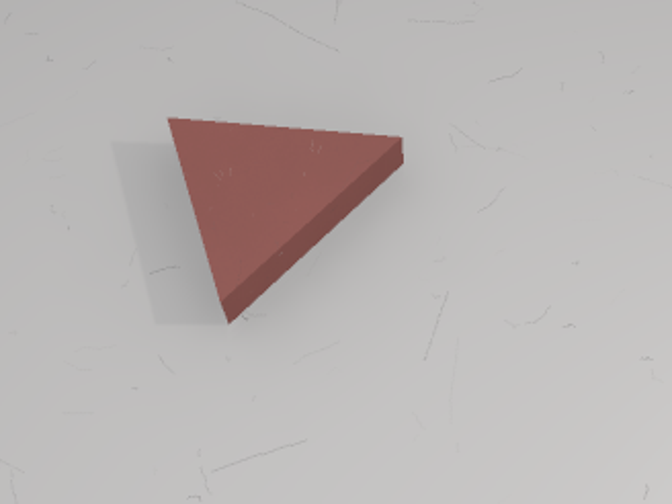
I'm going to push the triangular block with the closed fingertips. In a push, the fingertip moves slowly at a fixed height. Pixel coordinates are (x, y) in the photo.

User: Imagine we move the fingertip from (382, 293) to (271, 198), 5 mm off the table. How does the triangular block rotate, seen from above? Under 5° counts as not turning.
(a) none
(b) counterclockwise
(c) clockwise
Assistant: a
